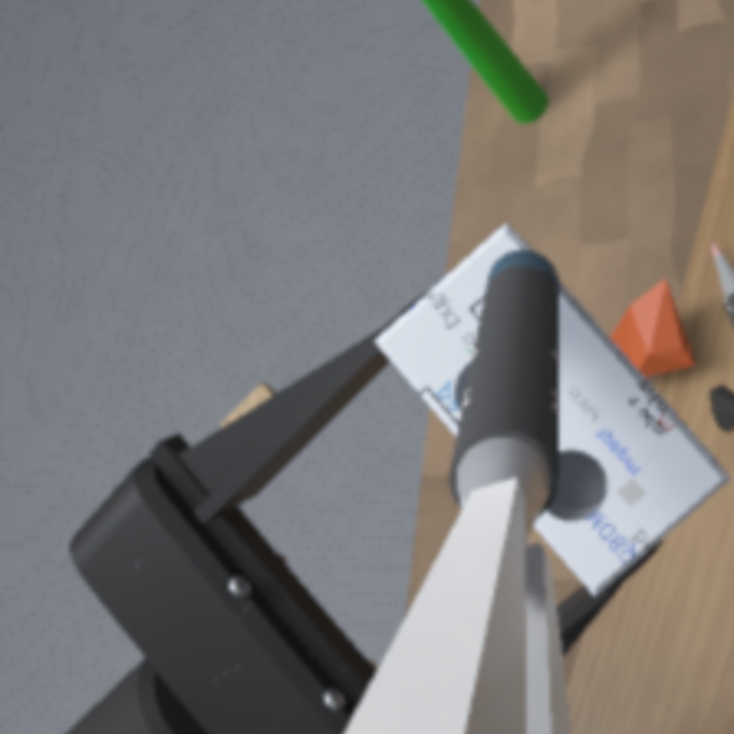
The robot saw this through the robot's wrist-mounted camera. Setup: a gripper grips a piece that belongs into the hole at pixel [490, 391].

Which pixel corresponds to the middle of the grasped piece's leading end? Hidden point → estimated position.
(523, 282)
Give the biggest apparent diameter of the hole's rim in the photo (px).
72
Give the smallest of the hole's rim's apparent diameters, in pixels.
71
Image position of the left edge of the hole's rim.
(454, 391)
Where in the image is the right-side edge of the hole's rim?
(526, 392)
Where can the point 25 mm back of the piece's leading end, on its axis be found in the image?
(519, 327)
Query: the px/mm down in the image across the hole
5.2
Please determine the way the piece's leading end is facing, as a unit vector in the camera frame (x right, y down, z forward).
[0.06, -0.33, 0.94]
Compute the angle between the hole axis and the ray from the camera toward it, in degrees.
8.0
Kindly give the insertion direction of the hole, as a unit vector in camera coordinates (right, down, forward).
[0.14, 0.03, 0.99]
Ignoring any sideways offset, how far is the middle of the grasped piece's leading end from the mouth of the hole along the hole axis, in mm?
Can't tell exactly when looking along the axis: probably 5 to 30 mm. A look from the side would settle it.
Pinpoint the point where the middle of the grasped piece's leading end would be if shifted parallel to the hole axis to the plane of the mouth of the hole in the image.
(530, 286)
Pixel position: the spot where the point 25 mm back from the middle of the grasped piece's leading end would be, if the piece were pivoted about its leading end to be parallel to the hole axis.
(506, 272)
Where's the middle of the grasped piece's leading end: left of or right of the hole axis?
right
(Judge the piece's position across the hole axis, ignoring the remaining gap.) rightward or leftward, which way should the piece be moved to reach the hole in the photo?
leftward
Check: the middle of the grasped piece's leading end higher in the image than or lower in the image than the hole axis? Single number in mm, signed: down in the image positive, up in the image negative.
-20.2
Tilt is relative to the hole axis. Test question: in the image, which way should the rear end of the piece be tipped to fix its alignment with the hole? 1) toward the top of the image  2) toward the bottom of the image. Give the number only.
1
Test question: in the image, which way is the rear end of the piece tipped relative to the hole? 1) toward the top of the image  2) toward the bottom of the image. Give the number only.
2
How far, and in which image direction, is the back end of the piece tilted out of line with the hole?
4.3° to the right
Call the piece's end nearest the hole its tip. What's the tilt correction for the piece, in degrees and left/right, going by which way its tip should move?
4.3° right
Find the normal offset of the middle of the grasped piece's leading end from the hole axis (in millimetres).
21.6
